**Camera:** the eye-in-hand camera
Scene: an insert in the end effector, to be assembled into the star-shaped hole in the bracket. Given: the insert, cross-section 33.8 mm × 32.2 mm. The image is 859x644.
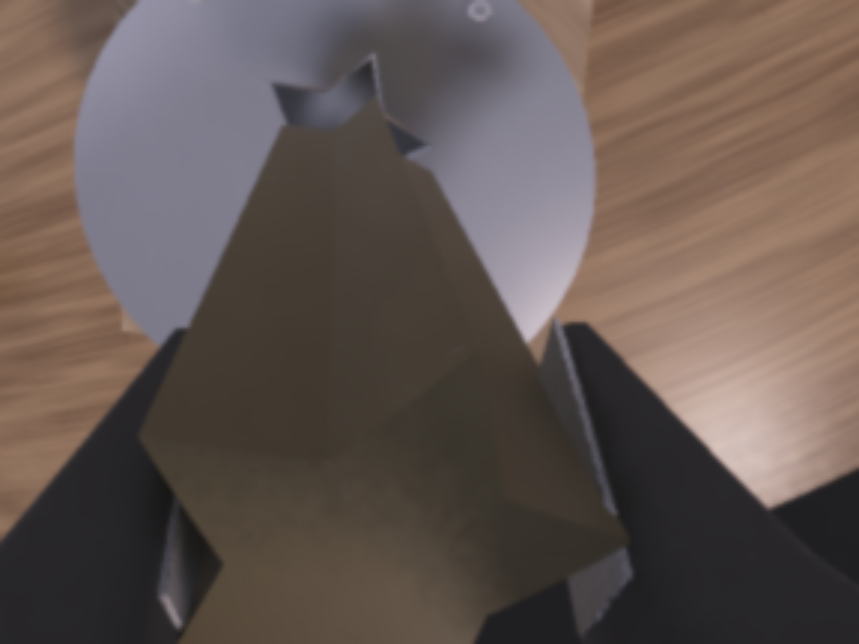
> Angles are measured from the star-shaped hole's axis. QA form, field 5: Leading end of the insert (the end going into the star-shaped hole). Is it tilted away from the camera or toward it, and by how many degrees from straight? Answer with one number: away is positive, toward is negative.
7°
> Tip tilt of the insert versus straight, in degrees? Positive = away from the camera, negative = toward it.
+7°
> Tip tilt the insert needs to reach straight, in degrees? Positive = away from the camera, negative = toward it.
-7°
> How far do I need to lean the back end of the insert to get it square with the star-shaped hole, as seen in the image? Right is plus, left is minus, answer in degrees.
-4°
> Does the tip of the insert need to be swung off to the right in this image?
Yes.
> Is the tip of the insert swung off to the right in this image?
No.
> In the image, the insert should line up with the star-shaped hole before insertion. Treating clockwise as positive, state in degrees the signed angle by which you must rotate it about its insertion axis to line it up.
+3°
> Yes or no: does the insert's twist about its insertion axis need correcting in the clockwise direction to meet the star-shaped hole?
Yes
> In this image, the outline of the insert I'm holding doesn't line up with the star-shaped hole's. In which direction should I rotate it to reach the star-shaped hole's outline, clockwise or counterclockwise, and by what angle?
Clockwise, 3°.
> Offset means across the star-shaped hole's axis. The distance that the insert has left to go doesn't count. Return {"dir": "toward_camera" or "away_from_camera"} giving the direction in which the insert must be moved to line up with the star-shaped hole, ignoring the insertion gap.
{"dir": "away_from_camera"}
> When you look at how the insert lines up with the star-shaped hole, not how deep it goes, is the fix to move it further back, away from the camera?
Yes
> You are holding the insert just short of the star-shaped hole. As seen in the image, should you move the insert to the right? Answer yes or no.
No
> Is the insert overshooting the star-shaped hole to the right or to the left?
right
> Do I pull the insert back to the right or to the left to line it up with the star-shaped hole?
left
